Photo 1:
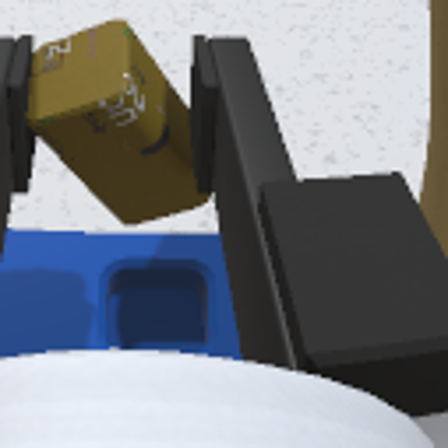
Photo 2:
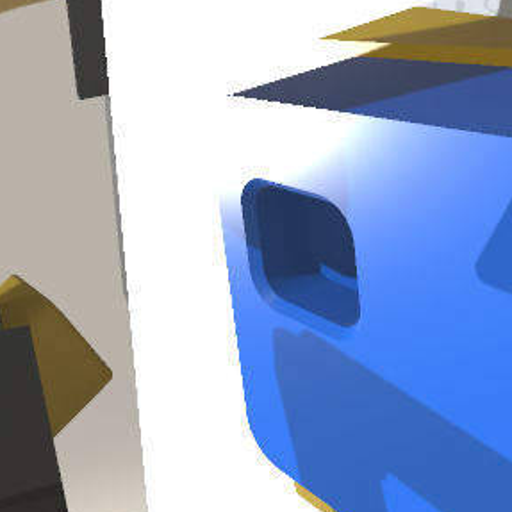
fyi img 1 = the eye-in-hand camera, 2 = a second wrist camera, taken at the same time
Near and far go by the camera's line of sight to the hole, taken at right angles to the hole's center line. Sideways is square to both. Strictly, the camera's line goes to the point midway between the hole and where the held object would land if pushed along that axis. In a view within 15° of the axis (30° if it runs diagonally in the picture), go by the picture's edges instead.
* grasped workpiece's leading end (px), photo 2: (62, 322)
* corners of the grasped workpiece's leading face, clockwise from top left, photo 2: (13, 271), (55, 304), (116, 376), (69, 337)
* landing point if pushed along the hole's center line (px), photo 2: (263, 245)
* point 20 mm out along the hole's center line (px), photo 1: (161, 269)

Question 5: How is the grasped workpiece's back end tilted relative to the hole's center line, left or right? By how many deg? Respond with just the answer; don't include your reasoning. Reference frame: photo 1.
left, 27°

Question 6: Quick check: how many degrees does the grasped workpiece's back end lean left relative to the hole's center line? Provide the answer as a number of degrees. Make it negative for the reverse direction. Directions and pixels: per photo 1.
27
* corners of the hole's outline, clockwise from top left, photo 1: (107, 263), (207, 264), (210, 352), (104, 352)

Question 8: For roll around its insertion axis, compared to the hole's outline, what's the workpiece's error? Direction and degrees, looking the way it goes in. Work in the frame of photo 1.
Counterclockwise 2°

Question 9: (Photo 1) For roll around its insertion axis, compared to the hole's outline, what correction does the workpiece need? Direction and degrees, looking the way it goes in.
Clockwise 2°
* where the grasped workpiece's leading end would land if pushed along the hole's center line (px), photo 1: (156, 275)
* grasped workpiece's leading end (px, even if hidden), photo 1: (165, 178)

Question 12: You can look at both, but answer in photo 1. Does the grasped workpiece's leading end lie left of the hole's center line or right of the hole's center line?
left

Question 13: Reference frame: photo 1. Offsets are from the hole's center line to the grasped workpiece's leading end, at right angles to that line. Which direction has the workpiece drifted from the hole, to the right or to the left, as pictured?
It has drifted to the left.

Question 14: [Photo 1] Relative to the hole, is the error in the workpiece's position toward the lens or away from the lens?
Away from the lens

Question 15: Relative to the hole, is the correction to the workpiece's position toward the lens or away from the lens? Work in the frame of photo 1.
Toward the lens
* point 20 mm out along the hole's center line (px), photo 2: (204, 293)
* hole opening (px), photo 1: (157, 307)
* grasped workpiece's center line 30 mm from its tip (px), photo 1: (90, 87)
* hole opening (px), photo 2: (296, 257)
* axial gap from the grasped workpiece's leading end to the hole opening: 0.0429 m
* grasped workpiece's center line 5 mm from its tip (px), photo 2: (41, 342)

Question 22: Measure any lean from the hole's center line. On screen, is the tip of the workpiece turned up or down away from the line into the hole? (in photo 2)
up

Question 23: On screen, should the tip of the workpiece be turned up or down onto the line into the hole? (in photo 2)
down

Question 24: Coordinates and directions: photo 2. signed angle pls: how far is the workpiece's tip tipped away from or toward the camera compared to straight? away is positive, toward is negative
-16°

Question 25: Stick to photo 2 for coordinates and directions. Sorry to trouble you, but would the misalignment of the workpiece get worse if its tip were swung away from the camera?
No
